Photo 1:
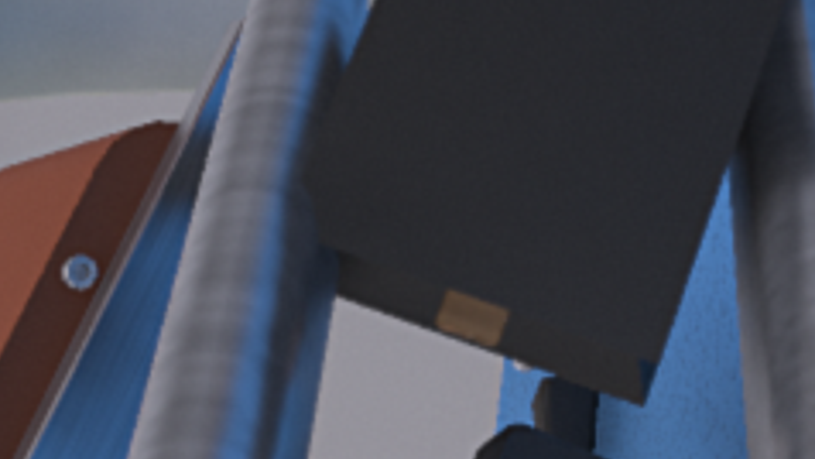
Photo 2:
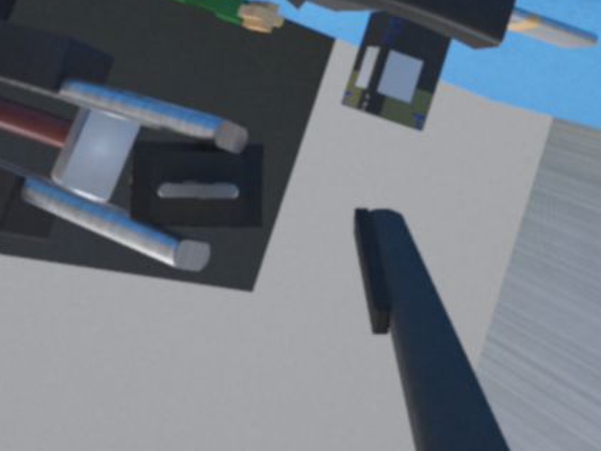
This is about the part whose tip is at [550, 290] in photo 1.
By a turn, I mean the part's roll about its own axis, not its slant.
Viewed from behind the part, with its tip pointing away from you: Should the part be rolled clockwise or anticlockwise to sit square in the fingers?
anticlockwise

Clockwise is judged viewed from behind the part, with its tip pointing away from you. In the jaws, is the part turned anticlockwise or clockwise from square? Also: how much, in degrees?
17° clockwise
